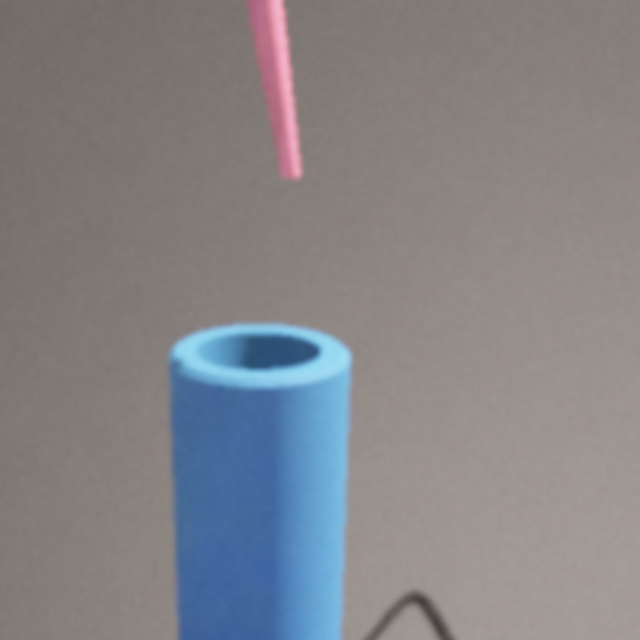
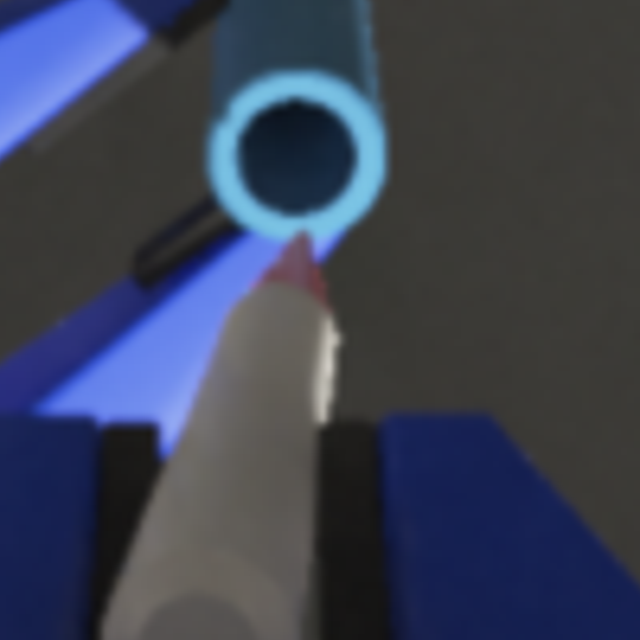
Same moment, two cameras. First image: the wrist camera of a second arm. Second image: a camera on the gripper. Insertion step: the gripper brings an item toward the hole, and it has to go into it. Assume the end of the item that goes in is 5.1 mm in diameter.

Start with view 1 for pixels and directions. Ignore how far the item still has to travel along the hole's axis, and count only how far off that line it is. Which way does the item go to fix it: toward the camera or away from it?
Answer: Away from the camera, 1.0 mm.

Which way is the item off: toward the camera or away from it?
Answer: Toward the camera, 1.0 mm.

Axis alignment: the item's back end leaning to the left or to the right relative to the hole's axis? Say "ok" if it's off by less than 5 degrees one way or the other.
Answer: Left

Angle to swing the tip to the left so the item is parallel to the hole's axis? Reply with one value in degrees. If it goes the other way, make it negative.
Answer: +10

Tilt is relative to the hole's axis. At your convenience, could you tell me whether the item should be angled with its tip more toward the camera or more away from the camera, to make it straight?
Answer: Away
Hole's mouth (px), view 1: (259, 350)
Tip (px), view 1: (290, 176)
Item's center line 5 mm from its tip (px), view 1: (276, 83)
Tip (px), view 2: (303, 236)
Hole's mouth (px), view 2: (296, 157)
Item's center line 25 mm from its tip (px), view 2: (290, 286)
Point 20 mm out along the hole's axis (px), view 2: (298, 250)
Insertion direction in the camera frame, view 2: [0.01, -0.36, 0.93]
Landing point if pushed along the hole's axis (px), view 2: (301, 188)
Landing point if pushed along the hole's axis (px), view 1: (288, 355)

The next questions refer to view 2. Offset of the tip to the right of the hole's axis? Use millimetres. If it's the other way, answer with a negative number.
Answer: +0.3
